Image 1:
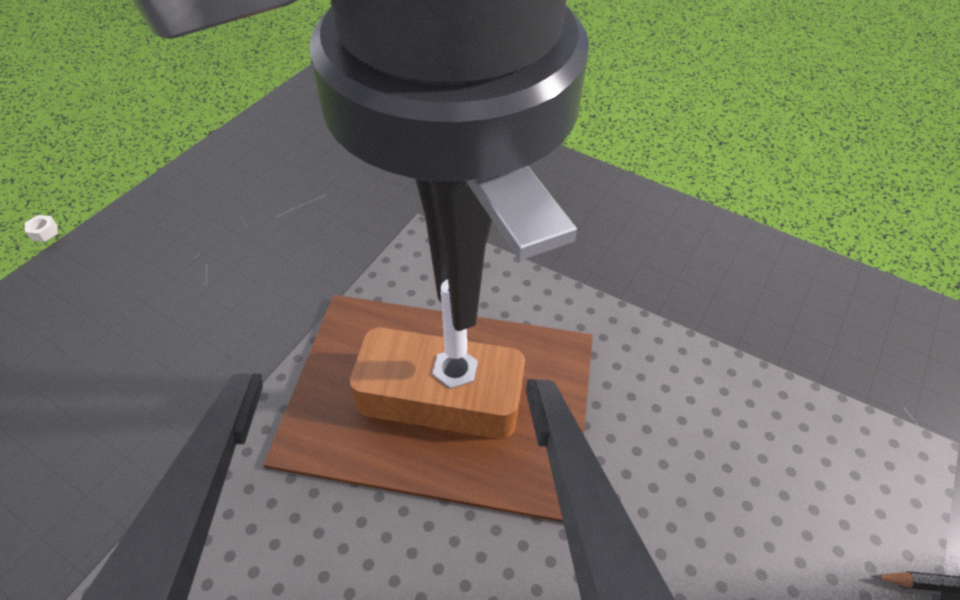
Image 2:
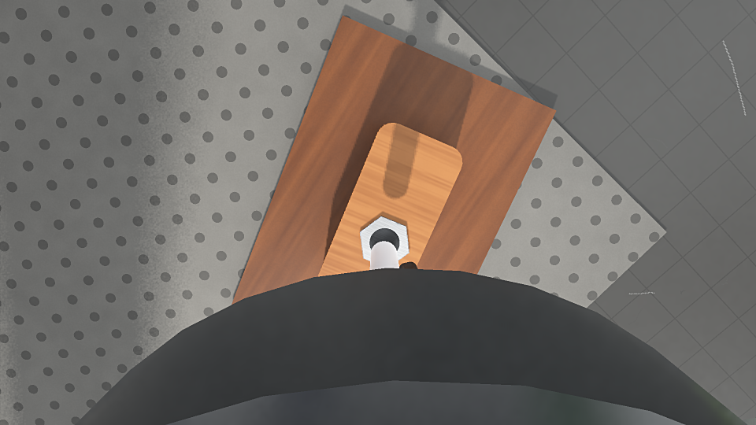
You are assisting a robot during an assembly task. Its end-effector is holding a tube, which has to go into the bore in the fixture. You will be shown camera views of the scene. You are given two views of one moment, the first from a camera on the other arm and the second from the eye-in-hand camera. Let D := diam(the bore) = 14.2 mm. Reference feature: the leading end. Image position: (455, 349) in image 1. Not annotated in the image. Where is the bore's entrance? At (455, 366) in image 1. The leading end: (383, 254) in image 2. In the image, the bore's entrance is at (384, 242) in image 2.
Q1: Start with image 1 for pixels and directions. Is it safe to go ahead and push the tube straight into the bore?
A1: Yes. It's lined up and straight, so guide it straight in.
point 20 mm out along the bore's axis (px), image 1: (454, 345)
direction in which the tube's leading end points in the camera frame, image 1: [-0.01, 0.62, 0.79]
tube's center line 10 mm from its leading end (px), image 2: (384, 260)
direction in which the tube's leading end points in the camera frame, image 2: [0.00, -0.18, 0.98]
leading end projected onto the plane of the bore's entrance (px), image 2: (383, 243)
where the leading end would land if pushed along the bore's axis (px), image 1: (456, 367)
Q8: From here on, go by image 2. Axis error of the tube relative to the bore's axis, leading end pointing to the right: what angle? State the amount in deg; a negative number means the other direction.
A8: 0
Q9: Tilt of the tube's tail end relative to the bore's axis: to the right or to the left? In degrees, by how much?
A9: 0°
